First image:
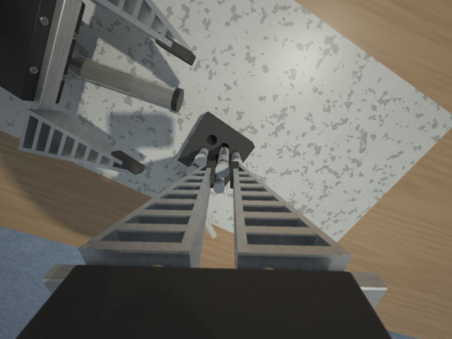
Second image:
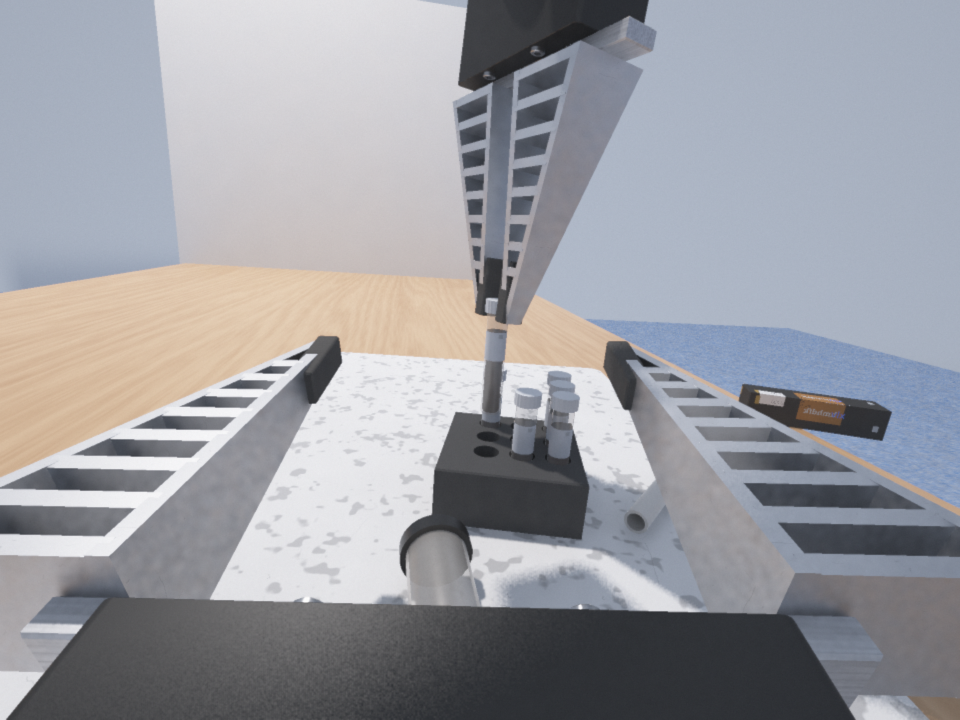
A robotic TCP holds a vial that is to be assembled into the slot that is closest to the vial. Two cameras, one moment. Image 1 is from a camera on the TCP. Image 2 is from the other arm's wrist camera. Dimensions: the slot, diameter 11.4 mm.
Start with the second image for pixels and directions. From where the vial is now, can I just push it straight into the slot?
Yes. It's lined up and straight, so slide it straight in.
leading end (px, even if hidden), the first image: [224, 151]
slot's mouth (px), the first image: [224, 147]
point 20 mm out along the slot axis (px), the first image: [223, 153]
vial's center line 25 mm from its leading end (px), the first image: [223, 159]
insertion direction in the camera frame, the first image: [0.02, -0.38, 0.93]
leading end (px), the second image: [490, 411]
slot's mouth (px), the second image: [488, 436]
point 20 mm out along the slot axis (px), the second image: [492, 396]
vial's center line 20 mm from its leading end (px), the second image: [493, 370]
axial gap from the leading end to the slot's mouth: 12.3 mm
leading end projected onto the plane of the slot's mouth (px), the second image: [487, 436]
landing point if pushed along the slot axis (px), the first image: [224, 147]
